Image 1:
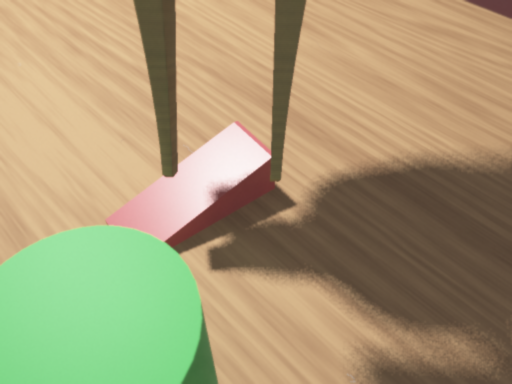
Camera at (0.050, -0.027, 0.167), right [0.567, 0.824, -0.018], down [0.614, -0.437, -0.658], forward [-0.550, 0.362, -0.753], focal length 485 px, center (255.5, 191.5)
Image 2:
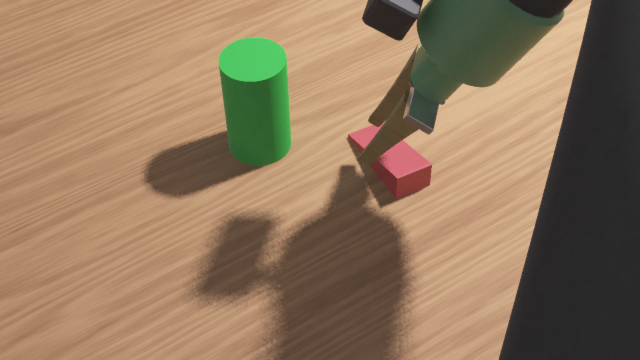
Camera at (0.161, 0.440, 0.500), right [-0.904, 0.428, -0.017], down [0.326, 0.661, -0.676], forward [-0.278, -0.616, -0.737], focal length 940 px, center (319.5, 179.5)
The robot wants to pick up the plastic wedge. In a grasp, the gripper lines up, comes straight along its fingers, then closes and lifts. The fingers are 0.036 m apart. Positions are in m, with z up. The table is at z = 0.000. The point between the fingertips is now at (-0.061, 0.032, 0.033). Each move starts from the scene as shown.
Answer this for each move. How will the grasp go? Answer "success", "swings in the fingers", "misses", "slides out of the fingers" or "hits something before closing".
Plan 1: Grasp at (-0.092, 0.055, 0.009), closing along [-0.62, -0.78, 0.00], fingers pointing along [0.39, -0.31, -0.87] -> slides out of the fingers
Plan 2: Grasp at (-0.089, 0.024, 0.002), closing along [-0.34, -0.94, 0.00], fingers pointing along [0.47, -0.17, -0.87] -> hits something before closing
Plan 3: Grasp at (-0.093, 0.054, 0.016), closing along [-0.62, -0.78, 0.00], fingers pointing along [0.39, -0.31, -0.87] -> slides out of the fingers
